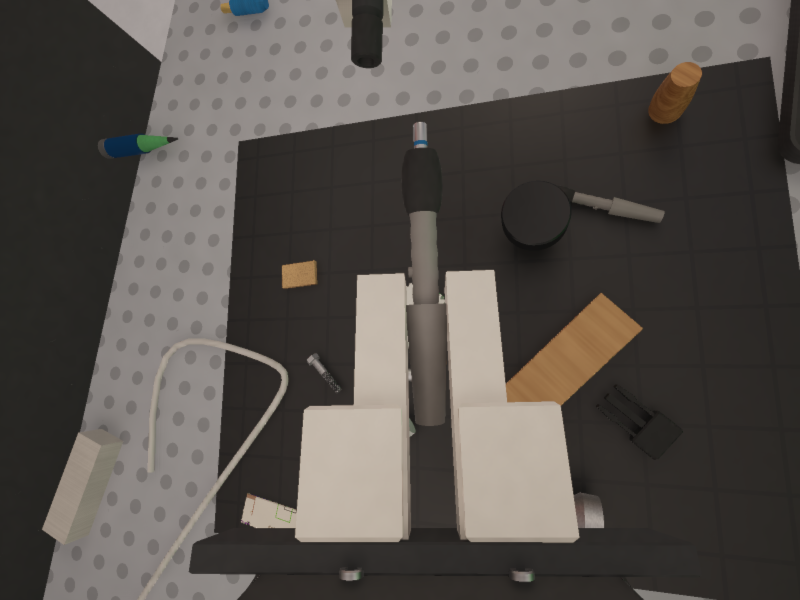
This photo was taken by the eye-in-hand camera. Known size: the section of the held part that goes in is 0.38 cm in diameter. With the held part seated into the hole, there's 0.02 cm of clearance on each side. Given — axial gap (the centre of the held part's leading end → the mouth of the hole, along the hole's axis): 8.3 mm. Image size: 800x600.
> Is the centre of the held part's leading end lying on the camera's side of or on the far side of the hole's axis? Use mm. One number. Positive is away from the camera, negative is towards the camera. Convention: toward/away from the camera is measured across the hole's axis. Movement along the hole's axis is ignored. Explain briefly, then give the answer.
Tip at (419,124), hole at (366,61)
Gap along the axis ≈ 8.3 mm
Pushed straight in, it lands at (420,94)
Its miss has a component of 30.1 px away from the camera
Scale that way ≈ 1.74 px/mm
Offset = 30.1 / 1.74 = 17.3 mm
So: 17.3
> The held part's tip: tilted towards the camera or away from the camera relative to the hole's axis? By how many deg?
6 deg away
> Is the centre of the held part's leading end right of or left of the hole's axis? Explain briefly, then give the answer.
Tip at (419,124), hole at (366,61)
Gap along the axis ≈ 8.3 mm
Pushed straight in, it lands at (420,94)
Its miss has a component of 55.2 px right
Scale that way ≈ 3.86 px/mm
Offset = 55.2 / 3.86 = 14.3 mm
So: right
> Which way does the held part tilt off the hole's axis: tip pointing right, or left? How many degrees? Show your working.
Tip at (419,124)
50 mm back along its center line: (426,301)
If it were straight, that would be at (413,301)
The difference has a component of 11.0 px right
At about 3.5 px/mm, that's 11.0 / 3.5 = 3.1 mm
Its tail end leans asin(3.1 / 50) = 4° that way, so its tip points left
So: 4 deg left
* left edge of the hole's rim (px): (357,61)
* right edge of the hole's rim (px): (375,62)
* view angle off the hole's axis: 65 deg
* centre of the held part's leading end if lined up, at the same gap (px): (365,97)
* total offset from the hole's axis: 22.5 mm
